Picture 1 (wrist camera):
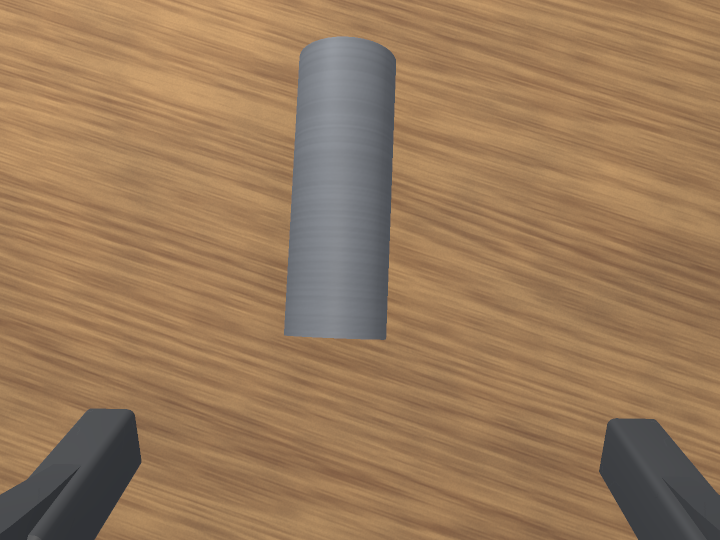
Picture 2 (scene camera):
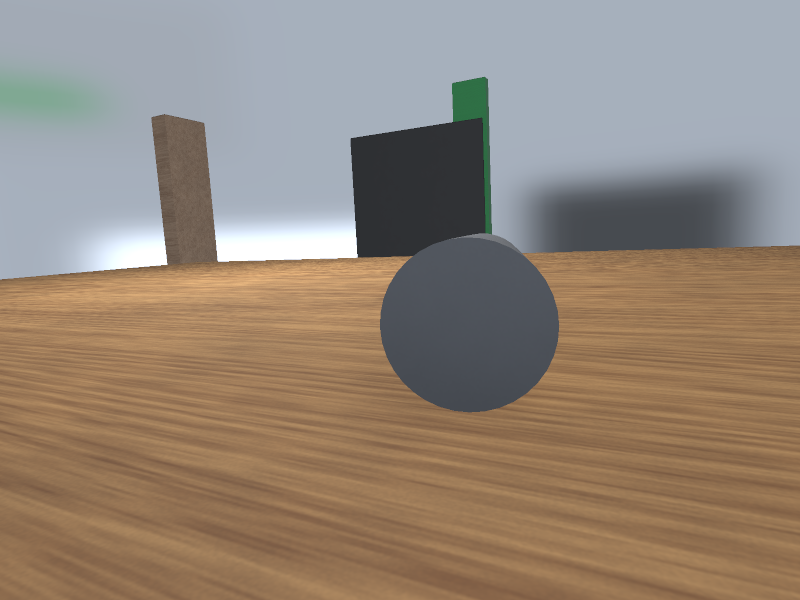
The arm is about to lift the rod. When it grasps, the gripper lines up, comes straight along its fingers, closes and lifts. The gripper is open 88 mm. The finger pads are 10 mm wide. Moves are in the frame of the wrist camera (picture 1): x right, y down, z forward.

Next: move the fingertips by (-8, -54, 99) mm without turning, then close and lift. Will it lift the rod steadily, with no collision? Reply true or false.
false

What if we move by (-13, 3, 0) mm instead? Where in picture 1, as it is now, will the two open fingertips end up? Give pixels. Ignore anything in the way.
(69, 450) and (530, 459)

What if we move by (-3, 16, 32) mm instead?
(176, 465) and (532, 472)
